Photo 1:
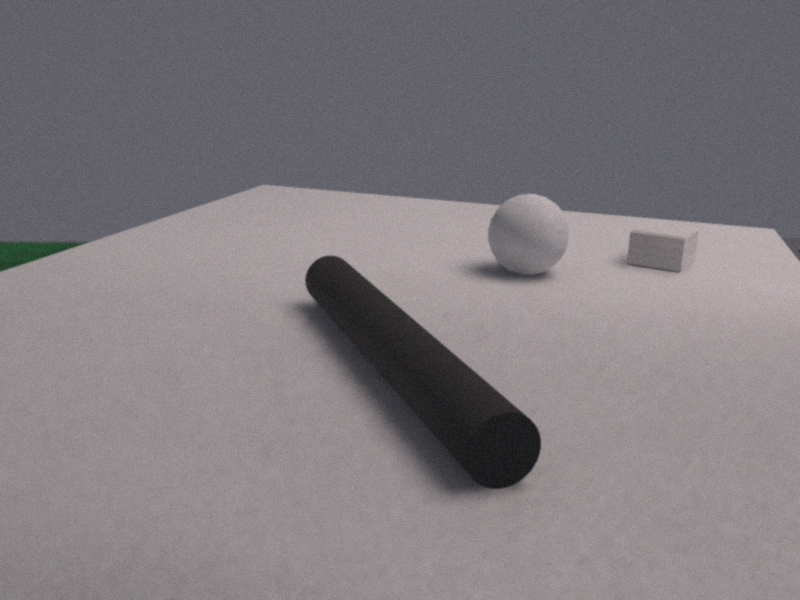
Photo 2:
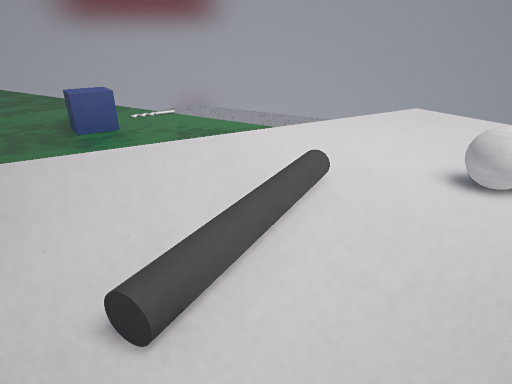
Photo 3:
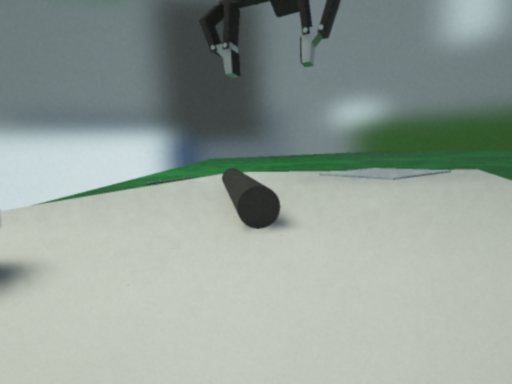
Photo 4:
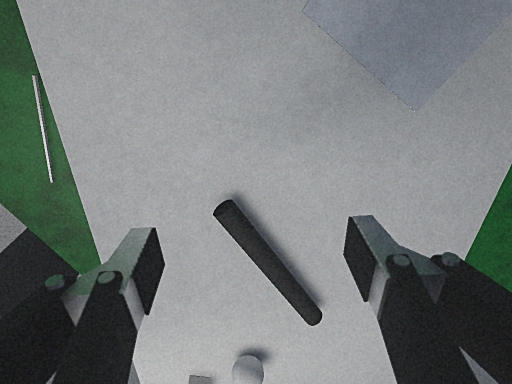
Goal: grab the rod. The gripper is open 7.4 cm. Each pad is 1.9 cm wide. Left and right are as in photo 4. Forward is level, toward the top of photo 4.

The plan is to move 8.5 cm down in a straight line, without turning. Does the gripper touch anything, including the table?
No
